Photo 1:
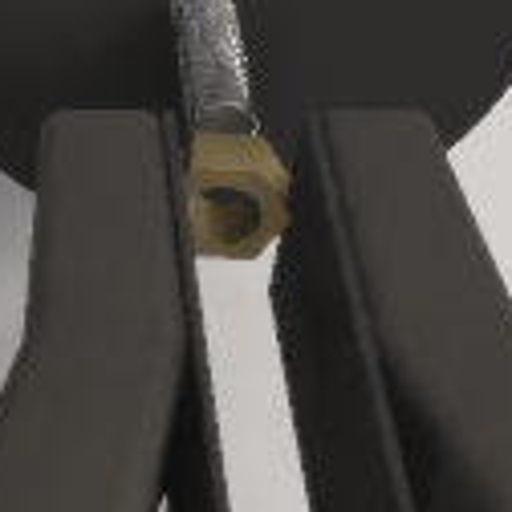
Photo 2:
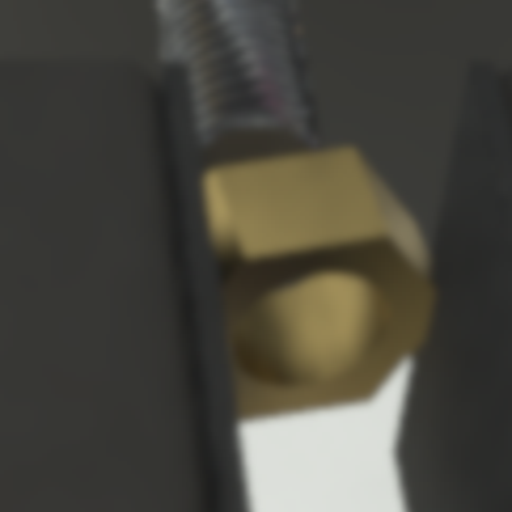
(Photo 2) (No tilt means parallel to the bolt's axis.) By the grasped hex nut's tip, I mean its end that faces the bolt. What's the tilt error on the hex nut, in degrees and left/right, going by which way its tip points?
8° left

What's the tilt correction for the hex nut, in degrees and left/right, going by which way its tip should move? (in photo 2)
8° right

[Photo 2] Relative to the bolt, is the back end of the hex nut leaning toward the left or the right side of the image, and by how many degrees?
Toward the right side, 8 degrees

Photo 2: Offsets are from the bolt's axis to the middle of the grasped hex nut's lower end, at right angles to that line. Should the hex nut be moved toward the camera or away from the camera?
away from the camera

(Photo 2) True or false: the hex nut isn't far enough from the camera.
True

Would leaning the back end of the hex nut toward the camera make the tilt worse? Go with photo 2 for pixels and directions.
No

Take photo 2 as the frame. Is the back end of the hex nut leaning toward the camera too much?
No
